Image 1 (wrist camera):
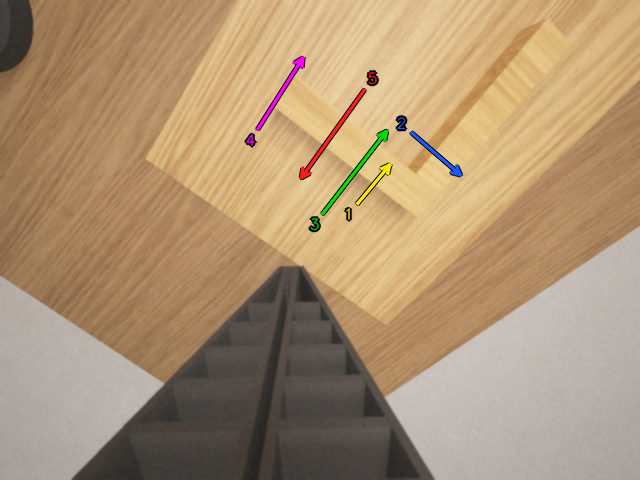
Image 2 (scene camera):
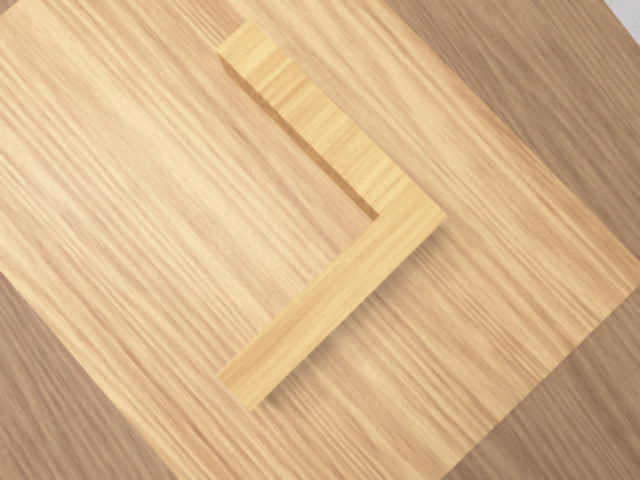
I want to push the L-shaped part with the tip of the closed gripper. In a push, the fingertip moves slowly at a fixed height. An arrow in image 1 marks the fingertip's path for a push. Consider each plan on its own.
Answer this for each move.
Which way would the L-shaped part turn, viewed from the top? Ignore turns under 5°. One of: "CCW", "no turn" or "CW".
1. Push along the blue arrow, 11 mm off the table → no turn
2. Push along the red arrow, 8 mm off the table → CCW
